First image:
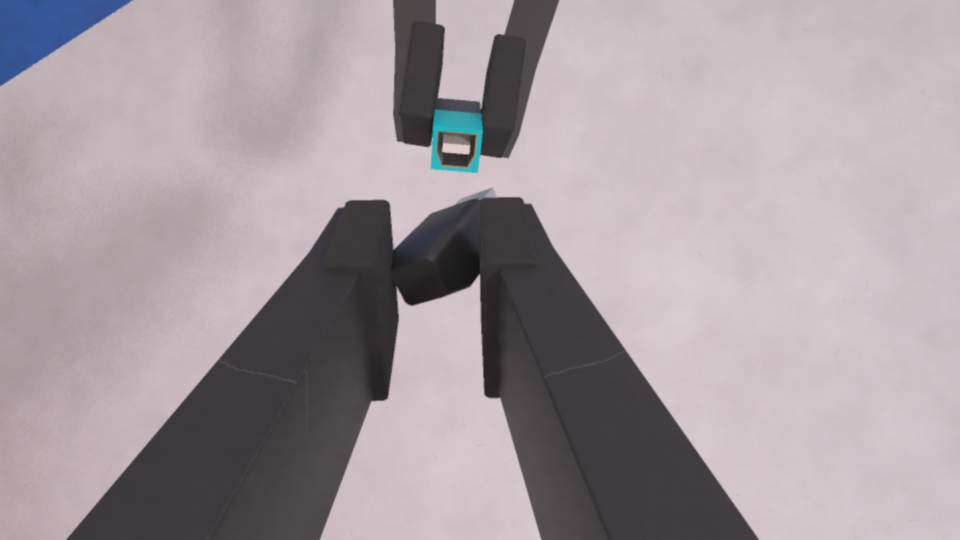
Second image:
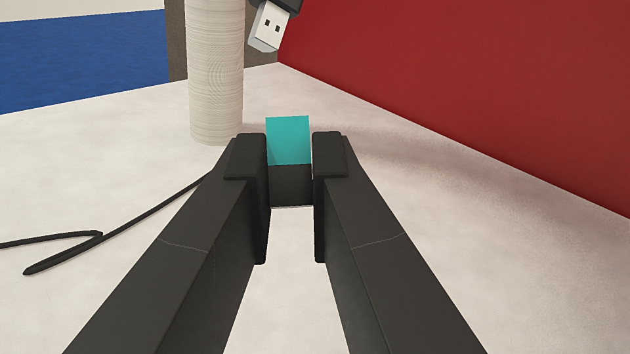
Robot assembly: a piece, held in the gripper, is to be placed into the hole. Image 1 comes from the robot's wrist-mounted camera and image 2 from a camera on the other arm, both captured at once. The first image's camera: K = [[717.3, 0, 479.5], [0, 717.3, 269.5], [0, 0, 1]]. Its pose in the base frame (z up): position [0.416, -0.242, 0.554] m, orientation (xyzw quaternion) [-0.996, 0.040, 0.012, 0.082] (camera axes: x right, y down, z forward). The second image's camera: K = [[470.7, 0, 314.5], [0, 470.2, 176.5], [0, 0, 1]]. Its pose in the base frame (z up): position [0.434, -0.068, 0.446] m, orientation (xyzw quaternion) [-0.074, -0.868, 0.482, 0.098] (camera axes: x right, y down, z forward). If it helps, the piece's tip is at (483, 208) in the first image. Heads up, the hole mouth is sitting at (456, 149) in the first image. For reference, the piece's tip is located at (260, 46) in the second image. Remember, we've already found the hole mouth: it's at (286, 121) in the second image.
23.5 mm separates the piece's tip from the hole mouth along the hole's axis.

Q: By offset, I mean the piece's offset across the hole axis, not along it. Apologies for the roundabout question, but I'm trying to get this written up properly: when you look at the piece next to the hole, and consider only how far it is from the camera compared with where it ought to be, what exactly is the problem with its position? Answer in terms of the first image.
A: It's too far from the camera

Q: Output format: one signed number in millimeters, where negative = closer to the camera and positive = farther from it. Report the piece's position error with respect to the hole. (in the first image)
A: 4.8

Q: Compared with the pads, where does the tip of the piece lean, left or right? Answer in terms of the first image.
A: right

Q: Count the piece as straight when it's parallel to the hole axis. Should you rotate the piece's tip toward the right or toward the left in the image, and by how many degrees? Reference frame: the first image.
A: Toward the left, 20°

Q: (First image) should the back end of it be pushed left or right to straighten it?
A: right

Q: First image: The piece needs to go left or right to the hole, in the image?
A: Left

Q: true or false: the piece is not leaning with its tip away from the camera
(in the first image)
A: false

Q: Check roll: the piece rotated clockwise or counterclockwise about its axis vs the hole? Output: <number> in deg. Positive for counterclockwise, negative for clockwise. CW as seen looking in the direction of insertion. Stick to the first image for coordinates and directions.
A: 31
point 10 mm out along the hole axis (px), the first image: (455, 164)
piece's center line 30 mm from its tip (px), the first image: (430, 269)
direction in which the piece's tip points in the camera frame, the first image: [0.32, -0.44, 0.84]
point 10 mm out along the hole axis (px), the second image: (285, 86)
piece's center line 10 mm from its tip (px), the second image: (270, 15)
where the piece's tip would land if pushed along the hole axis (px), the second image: (264, 125)
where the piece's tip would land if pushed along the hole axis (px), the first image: (481, 168)

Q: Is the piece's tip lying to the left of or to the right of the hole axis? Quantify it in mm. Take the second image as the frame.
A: left, 6.3 mm

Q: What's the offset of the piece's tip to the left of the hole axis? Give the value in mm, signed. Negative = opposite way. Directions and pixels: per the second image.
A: 6.3
